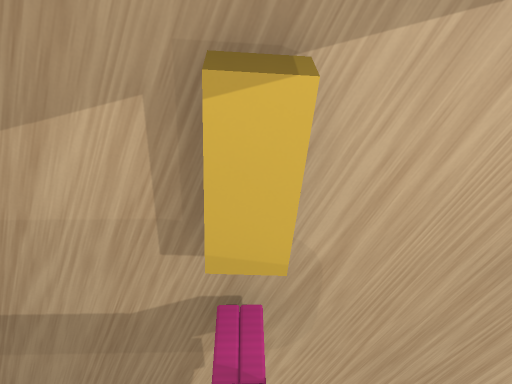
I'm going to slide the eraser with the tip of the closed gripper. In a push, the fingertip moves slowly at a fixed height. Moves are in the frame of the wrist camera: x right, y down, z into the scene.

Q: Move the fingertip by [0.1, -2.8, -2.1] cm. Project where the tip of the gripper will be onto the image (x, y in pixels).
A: [241, 241]

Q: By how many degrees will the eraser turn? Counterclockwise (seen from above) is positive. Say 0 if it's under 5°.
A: 0

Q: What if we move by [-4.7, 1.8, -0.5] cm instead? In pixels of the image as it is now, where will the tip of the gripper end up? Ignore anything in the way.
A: [91, 381]

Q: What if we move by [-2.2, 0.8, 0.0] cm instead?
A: [175, 342]

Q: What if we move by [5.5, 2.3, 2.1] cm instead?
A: [385, 361]
